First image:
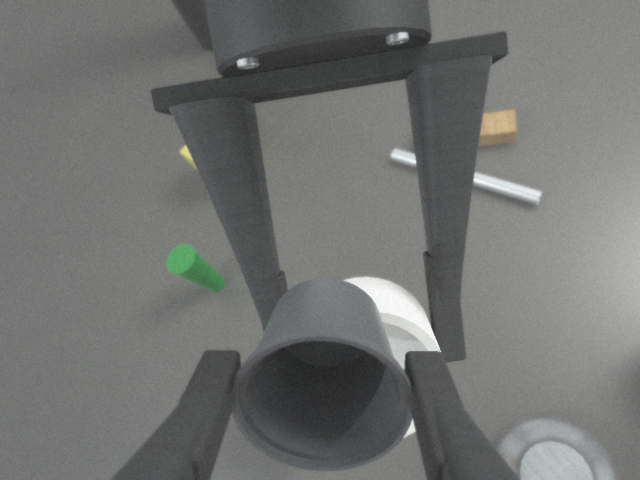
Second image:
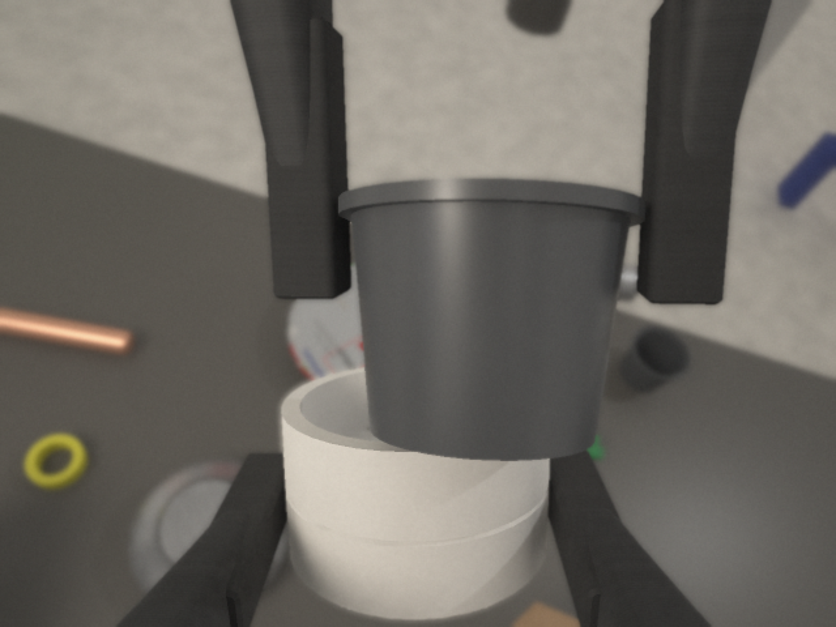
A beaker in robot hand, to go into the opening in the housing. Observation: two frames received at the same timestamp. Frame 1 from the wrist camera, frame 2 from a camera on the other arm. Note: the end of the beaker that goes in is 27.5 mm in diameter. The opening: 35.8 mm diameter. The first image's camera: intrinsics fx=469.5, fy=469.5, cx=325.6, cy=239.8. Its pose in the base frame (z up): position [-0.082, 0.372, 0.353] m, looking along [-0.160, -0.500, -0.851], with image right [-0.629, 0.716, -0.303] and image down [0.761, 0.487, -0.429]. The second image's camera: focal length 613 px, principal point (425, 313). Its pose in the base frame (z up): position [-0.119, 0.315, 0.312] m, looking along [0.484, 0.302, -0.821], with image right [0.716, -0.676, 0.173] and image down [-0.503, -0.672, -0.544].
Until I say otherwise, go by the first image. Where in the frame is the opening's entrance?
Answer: (369, 381)
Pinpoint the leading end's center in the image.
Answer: (326, 324)
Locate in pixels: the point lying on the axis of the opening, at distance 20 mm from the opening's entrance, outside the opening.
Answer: (375, 433)
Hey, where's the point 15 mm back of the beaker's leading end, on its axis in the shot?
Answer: (324, 365)
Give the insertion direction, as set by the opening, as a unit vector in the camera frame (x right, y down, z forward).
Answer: [0.02, -0.30, 0.95]
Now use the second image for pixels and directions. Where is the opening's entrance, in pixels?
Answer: (416, 397)
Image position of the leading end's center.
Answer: (480, 430)
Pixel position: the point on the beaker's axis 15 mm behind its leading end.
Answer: (484, 309)
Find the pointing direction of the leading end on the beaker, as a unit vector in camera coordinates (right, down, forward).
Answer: [-0.03, 1.00, 0.04]
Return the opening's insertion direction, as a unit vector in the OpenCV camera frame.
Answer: [0.01, 0.98, 0.19]
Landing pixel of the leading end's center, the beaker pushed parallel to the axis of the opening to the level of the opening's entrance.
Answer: (480, 447)
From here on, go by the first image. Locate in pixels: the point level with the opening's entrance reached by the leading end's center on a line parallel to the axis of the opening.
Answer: (326, 320)
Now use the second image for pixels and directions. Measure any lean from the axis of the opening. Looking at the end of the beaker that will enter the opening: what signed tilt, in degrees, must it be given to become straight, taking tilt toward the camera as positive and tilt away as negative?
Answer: -9°
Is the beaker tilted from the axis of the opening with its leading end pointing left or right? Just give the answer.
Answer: Left
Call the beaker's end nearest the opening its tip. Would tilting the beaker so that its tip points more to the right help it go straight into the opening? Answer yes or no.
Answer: yes
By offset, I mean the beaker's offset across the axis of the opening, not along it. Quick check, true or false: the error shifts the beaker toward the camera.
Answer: True
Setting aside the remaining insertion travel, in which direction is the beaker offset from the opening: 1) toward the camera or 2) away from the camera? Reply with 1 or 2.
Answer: 1
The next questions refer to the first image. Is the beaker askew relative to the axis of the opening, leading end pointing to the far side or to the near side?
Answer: Near side
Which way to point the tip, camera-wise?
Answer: Away from the camera.
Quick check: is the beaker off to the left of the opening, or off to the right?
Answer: It's off to the left.
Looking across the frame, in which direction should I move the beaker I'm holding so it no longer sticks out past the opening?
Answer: To the right.
